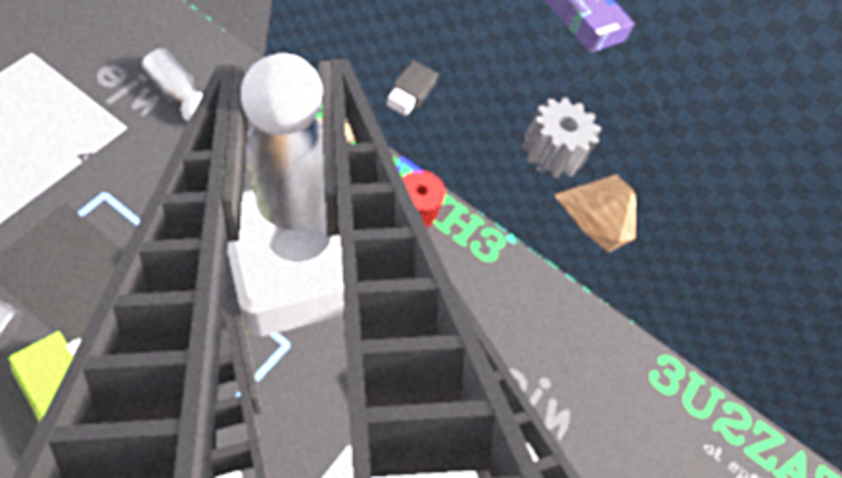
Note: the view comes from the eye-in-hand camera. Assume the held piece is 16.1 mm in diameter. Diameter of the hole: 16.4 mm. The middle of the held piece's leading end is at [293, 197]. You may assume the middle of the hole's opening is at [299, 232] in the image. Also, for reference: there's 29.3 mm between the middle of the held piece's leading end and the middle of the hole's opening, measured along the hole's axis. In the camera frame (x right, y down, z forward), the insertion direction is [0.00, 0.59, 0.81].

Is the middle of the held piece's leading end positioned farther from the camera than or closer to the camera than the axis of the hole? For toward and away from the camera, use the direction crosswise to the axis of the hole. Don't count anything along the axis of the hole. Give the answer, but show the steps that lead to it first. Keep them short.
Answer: Leading end at [293, 197], hole at [299, 232]
Gap along the axis ≈ 29.3 mm
Pushed straight in, it lands at [301, 262]
Its miss has a component of 30.3 px closer to the camera
Scale that way ≈ 3.73 px/mm
Offset = 30.3 / 3.73 = 8.1 mm
=> closer
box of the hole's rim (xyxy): [265, 203, 332, 262]
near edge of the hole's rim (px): [302, 262]
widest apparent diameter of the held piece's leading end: 72 px
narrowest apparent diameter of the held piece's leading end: 61 px
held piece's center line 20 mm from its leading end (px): [287, 142]
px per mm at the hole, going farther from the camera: 3.7
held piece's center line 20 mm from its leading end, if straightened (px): [287, 143]
